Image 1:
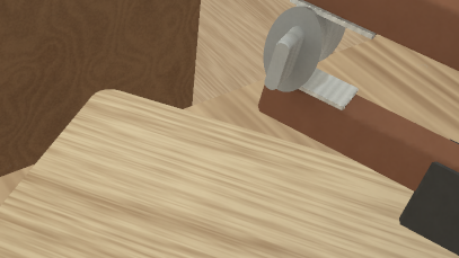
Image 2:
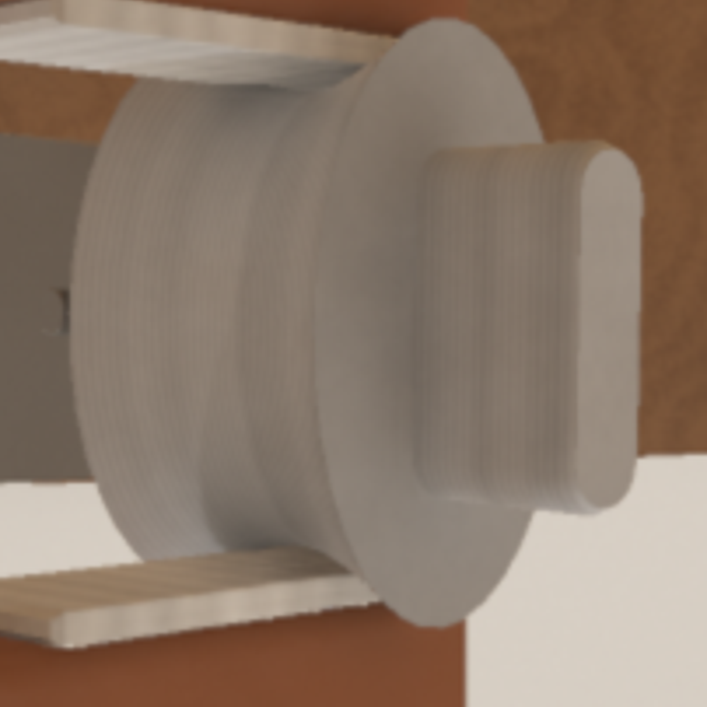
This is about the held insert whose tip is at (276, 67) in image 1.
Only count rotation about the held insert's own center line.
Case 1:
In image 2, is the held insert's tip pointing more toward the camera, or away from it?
Toward
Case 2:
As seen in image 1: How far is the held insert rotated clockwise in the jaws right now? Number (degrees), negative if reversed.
0
